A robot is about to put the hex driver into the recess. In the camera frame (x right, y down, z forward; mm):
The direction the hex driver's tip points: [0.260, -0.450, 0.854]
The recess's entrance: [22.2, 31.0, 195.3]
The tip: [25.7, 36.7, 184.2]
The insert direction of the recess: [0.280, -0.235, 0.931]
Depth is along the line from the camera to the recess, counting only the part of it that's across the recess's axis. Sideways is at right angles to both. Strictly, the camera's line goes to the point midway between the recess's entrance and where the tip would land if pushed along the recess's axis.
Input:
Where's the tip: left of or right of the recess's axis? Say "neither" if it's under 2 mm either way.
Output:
Right
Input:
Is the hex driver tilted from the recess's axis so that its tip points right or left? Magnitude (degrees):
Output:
Left, 5°
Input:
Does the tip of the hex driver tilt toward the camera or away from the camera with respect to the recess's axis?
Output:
Toward
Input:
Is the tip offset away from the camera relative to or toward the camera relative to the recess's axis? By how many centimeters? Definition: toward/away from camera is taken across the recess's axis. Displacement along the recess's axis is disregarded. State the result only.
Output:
Away, 0.1 cm
